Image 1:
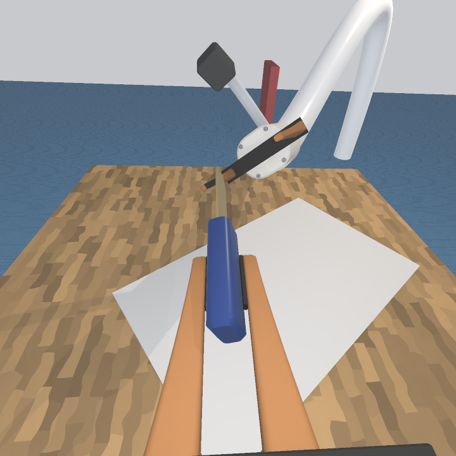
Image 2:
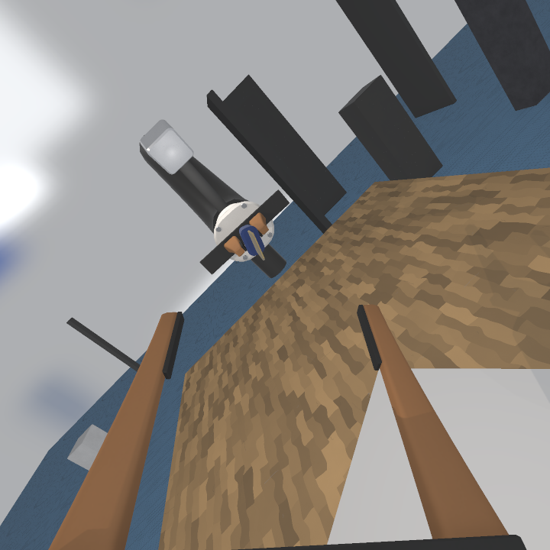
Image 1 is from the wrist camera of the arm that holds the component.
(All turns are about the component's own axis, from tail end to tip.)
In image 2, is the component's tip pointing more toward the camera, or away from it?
Toward

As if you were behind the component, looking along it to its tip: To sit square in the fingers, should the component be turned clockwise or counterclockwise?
Clockwise

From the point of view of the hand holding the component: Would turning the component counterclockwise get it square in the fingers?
No

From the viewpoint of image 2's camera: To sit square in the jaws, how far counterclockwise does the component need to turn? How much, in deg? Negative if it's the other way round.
19

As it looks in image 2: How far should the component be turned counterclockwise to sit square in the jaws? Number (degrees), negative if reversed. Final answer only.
19
